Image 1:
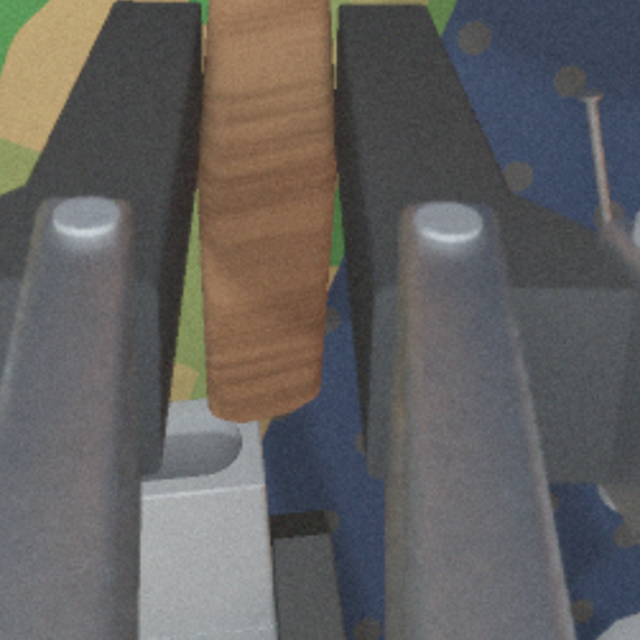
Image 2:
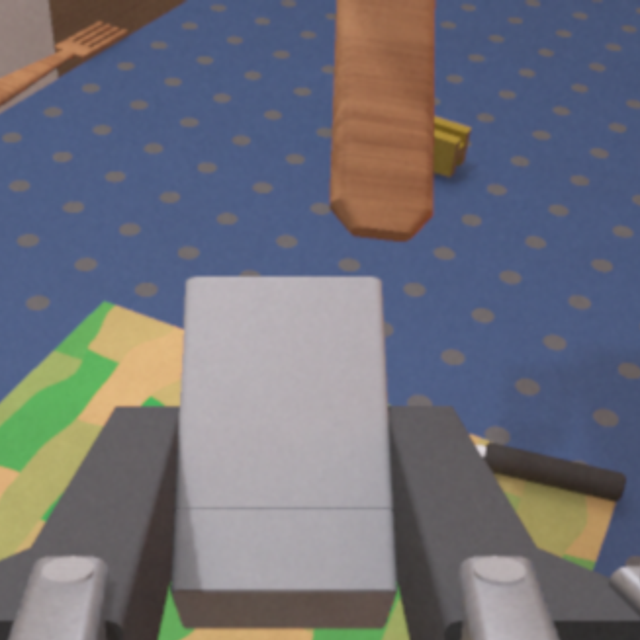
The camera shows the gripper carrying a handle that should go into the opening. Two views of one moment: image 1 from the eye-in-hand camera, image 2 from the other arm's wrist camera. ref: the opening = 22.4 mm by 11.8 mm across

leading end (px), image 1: (264,407)
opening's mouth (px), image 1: (167,446)
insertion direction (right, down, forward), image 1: [0.06, 0.81, 0.58]
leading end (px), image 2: (381,234)
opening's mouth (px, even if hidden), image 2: (283,310)
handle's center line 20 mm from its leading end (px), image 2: (383,119)
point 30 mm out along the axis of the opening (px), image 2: (283,157)
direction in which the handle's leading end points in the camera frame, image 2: [-0.04, 0.97, -0.24]
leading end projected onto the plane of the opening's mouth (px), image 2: (384,295)
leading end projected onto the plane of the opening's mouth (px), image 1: (268,457)

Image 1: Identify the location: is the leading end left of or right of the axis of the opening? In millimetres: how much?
14.7 mm right

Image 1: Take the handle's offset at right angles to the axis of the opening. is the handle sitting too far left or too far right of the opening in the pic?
too far right

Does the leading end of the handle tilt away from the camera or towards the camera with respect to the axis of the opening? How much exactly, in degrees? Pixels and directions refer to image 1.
11° away

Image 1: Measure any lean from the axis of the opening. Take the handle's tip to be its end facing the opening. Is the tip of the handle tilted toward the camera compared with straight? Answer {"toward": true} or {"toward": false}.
{"toward": false}

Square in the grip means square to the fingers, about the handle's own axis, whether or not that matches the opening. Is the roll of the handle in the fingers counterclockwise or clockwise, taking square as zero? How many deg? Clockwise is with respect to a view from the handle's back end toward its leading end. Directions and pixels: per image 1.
16° counterclockwise

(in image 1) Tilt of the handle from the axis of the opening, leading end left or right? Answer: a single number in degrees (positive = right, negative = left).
-2

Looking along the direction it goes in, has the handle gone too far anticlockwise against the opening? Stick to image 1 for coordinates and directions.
Yes

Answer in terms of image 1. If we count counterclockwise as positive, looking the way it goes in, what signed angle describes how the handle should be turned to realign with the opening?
-10°

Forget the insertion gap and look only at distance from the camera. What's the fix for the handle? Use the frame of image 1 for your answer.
Move it away from the camera.

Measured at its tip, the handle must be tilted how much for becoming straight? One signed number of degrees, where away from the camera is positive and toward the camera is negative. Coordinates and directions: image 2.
-11°
